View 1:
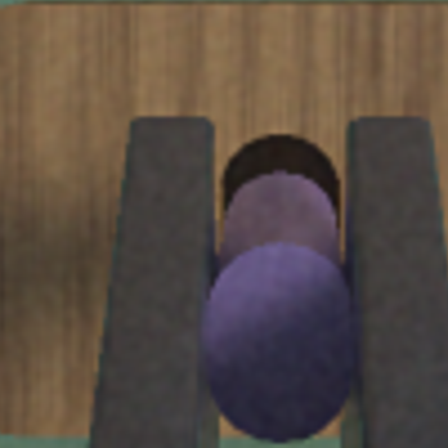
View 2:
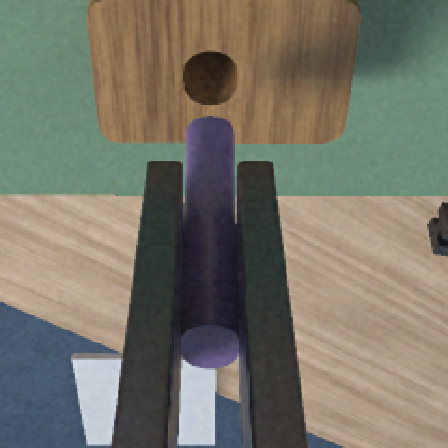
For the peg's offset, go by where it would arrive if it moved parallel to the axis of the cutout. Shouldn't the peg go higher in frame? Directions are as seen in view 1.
Yes
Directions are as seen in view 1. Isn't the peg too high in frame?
No
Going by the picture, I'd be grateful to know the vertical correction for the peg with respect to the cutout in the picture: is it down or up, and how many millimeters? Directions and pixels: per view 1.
Up, 1 mm
